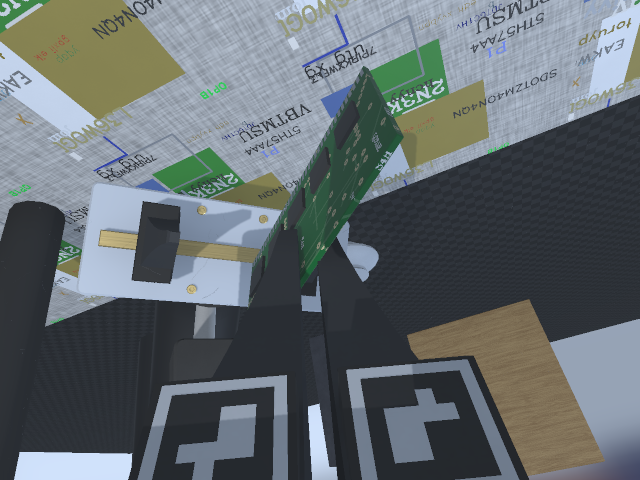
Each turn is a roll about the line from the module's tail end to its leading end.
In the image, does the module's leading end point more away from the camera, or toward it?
away
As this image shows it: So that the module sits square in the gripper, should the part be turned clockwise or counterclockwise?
counterclockwise
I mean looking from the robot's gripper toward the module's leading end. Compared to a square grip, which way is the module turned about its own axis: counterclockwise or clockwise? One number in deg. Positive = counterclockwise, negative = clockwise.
-30
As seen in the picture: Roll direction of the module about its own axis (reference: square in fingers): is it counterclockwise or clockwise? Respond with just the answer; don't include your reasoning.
clockwise
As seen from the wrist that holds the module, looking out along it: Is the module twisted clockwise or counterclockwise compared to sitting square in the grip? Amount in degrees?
clockwise, 30°
